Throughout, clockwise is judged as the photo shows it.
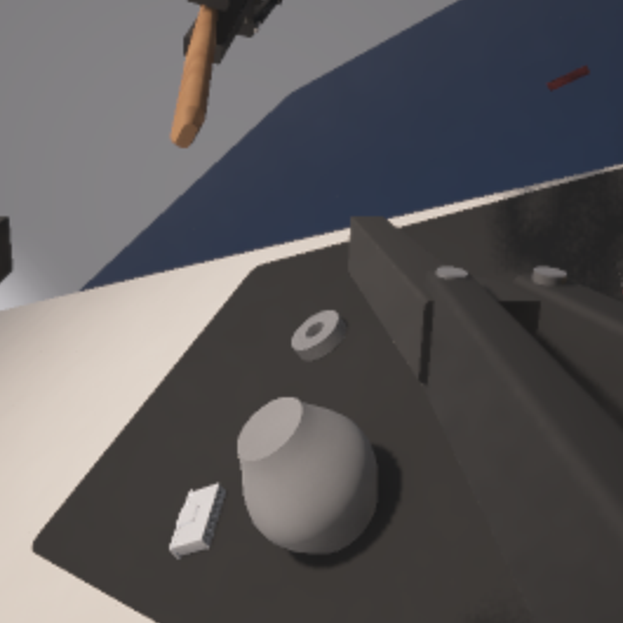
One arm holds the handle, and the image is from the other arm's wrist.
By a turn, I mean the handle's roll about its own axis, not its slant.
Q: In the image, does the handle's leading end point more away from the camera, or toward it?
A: Toward
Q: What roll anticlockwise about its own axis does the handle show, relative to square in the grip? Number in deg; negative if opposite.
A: -17
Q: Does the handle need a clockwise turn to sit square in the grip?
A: No
